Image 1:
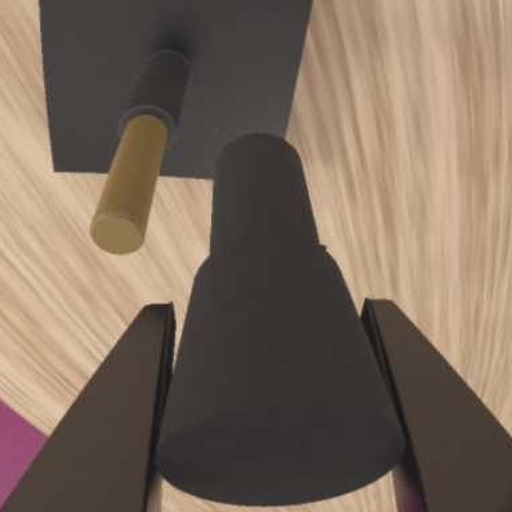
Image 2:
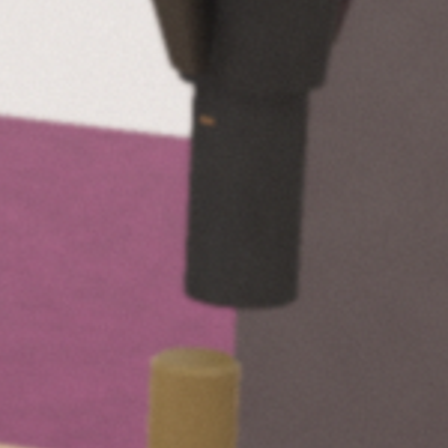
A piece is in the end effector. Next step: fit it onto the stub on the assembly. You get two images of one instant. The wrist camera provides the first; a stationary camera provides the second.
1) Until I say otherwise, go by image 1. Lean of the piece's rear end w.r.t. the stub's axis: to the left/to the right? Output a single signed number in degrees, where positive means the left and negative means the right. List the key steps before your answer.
Leading end at (258, 171)
50 mm back along its center line: (272, 352)
If it were straight, that would be at (272, 352)
The difference has a component of 0.0 px to the right
At about 6.57 px/mm, that's 0.0 / 6.57 = 0.0 mm
Its rear end leans asin(0.0 / 50) = 0° that way
Answer: 0
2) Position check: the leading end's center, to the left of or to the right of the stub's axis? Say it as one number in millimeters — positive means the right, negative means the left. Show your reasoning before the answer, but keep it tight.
Leading end at (258, 171), stub at (116, 236)
Gap along the axis ≈ 0.7 mm
Pushed straight on, it lands at (258, 169)
Its miss has a component of 132.5 px to the right
Scale that way ≈ 4.22 px/mm
Offset = 132.5 / 4.22 = 31.4 mm
Answer: 31.4
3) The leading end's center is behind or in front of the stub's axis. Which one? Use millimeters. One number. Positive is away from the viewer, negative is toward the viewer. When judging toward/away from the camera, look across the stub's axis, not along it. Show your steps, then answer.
Image 1: leading end at (258, 171), stub at (116, 236)
Image 2: leading end at (240, 295), stub at (195, 357)
Let g be the gap along the axis, d the offset away from image 1's camera, and s the offset to the right in image 1
s ≈ 31.4 mm
In image 1 it looks -22.3 mm out along the axis: 0.66 g + 0.74 d - 0.15 s = -22.3
In image 2 it looks 11.1 mm out along the axis: 0.96 g - 0.2 d + 0.18 s = 11.1
Solving: g = 0.6 mm, d = -24.3 mm
Answer: -24.3
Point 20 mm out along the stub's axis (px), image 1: (101, 293)
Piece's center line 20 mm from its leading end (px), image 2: (246, 181)
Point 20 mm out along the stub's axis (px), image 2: (201, 237)
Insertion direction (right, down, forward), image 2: [-0.04, 0.95, 0.32]
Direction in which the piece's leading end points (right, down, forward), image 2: [-0.04, 0.95, 0.32]
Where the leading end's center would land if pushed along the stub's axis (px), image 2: (240, 299)
